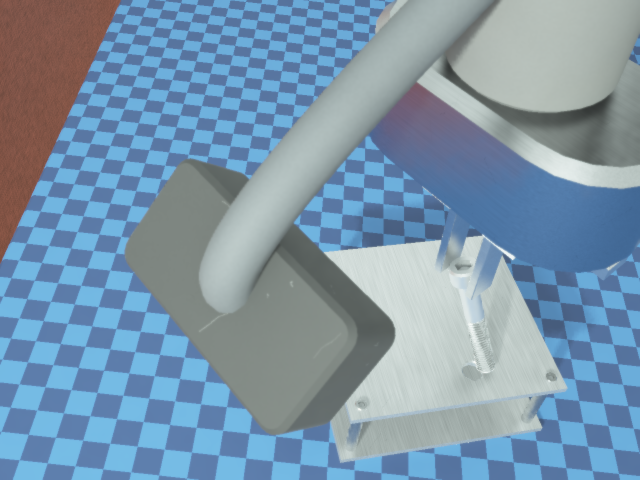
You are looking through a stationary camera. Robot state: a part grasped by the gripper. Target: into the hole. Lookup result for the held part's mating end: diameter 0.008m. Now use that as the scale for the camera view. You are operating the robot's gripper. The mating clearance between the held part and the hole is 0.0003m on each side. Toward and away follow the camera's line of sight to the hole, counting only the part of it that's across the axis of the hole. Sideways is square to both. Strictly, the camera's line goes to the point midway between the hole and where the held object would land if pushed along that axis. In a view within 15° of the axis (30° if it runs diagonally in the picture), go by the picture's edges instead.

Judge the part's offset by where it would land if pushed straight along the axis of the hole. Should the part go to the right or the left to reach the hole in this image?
The left
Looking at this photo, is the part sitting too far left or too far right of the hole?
It's sitting too far right.
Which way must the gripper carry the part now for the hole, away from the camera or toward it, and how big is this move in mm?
Toward the camera, 3 mm.
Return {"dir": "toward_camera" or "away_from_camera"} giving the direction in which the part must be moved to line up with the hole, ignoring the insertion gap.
{"dir": "toward_camera"}
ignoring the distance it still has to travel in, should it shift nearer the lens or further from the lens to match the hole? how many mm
nearer the lens, 3 mm
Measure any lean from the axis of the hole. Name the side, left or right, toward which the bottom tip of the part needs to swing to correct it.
left
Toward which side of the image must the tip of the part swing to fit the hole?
Left
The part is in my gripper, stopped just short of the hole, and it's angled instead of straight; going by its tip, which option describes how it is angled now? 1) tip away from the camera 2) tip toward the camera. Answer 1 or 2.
2
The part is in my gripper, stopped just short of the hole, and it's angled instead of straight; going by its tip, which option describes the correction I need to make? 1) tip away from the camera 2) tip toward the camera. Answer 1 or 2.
1
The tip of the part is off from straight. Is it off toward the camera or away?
toward
